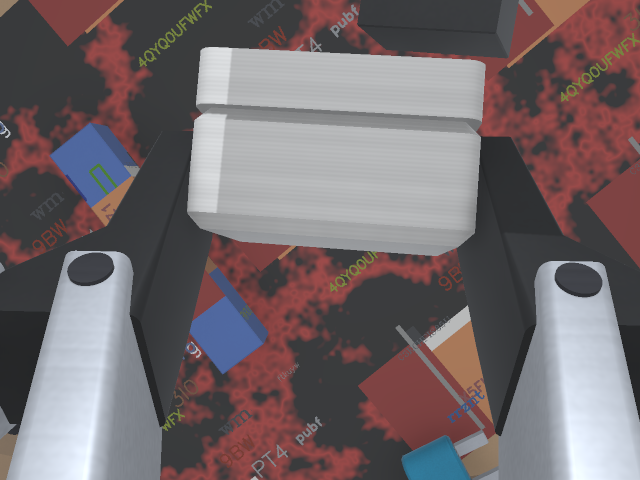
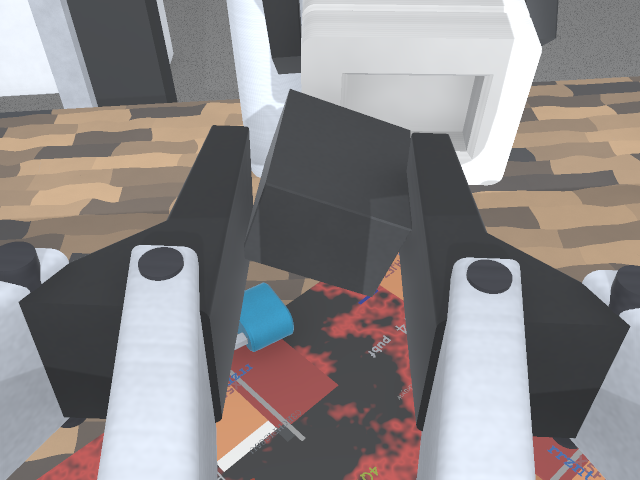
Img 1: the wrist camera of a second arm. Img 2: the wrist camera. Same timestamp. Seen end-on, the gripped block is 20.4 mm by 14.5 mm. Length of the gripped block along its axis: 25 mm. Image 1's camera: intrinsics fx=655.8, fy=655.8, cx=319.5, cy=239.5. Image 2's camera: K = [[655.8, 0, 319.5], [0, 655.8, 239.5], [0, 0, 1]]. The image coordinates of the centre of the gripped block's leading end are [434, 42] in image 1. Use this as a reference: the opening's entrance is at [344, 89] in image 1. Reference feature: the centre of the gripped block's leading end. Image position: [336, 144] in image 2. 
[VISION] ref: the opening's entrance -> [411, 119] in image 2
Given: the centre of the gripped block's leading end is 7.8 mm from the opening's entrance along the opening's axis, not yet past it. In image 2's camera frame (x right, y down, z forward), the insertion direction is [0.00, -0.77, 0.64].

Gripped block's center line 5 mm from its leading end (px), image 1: [440, 9]
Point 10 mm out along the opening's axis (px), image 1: [349, 26]
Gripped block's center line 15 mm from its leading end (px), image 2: [328, 200]
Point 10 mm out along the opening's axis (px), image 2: [416, 158]
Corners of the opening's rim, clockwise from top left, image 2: [348, 78], [485, 80], [467, 155], [344, 153]
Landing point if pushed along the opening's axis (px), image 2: [335, 114]
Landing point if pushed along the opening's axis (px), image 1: [431, 92]
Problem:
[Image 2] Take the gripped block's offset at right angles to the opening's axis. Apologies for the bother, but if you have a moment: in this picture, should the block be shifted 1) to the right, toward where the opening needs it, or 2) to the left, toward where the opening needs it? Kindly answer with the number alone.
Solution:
1
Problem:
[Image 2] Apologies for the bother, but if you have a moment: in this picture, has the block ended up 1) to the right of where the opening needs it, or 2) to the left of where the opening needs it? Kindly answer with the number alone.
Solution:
2
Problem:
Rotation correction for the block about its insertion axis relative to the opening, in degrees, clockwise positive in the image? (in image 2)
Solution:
-17
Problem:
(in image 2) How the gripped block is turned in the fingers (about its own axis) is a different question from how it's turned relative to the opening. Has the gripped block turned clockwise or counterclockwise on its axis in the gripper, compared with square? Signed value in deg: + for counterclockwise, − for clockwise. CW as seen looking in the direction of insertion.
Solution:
-17
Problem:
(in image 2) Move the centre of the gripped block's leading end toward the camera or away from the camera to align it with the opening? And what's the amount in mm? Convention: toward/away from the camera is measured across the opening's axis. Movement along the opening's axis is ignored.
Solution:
2.6 mm away
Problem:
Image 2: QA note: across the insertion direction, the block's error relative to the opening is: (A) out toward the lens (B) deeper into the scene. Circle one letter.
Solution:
A
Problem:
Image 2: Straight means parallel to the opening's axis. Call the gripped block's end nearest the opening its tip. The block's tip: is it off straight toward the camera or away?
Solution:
Away, by 9°.
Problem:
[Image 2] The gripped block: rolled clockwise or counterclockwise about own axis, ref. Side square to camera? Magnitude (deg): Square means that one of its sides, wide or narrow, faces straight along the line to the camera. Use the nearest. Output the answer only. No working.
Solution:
13° clockwise
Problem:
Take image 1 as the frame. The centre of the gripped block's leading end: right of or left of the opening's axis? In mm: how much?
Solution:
13.2 mm right
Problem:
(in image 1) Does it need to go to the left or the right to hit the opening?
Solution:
left
